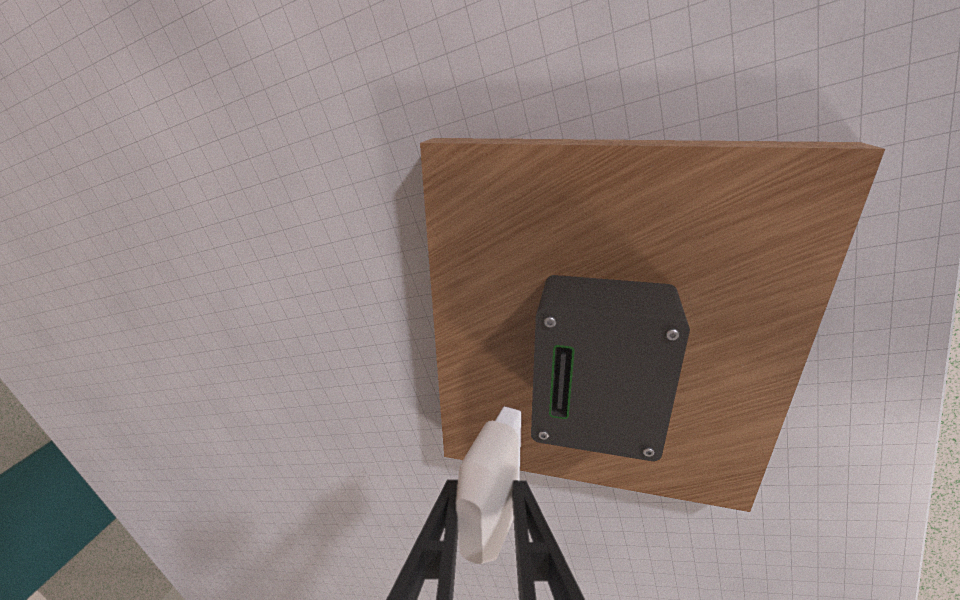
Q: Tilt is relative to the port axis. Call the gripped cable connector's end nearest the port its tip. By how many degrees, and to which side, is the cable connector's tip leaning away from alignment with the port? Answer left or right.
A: 10 degrees, right
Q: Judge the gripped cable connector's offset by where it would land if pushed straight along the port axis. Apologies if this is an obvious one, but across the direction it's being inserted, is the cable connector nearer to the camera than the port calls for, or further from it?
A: nearer
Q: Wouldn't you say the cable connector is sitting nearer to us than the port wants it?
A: Yes
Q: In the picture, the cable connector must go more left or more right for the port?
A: More right
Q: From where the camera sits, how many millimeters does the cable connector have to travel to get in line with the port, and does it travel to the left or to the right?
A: 12.7 mm, to the right
